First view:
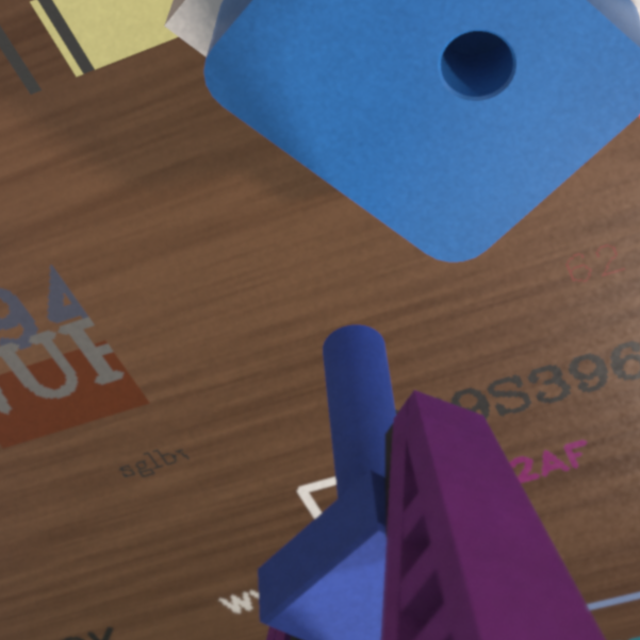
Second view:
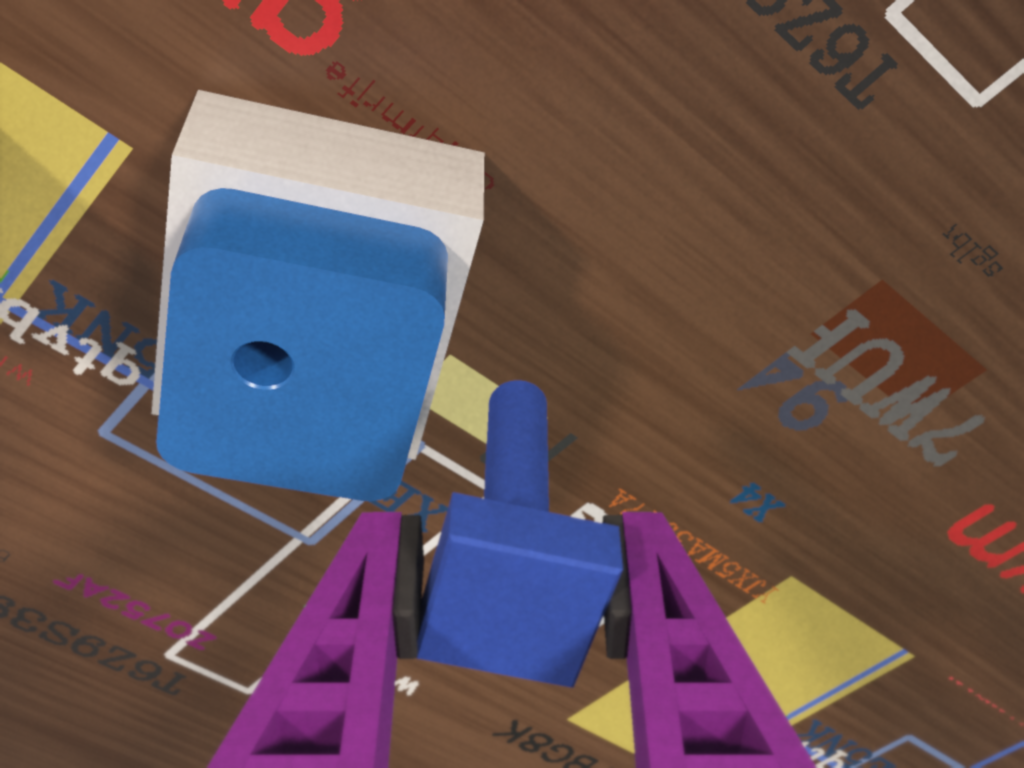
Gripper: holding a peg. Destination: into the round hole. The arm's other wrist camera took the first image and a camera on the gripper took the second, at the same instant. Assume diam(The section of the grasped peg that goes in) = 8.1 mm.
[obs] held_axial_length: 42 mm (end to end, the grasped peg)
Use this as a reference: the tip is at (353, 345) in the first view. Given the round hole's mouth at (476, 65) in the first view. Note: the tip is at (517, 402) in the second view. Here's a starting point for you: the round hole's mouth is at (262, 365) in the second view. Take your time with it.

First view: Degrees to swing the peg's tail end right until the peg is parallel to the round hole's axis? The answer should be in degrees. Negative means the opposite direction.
-7
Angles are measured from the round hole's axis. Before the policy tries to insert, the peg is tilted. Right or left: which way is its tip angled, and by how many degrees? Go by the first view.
Left, 7 degrees
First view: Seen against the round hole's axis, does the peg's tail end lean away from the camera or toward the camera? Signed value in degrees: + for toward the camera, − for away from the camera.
-2
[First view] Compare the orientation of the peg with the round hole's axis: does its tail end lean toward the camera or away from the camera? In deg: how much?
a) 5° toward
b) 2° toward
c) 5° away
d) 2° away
d
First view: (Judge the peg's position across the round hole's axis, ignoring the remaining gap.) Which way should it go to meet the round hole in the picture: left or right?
Right
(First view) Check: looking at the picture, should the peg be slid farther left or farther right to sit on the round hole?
Farther right
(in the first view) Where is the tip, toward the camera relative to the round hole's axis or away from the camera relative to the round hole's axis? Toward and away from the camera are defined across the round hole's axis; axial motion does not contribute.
Away
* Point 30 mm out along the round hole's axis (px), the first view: (488, 205)
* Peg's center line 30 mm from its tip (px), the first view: (376, 521)
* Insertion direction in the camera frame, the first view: [0.02, -0.64, 0.77]
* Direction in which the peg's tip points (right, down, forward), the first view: [-0.10, -0.66, 0.74]
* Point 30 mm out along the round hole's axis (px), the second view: (228, 515)
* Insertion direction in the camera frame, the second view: [-0.01, -0.66, 0.75]
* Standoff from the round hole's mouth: 10.8 mm
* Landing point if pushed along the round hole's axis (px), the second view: (516, 353)
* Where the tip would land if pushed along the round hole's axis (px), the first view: (356, 295)
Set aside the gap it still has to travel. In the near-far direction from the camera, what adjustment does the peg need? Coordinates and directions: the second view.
Move it farther from the camera.
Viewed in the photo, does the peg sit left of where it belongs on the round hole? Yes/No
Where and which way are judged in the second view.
No
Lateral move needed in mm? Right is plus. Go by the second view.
-36.9 mm
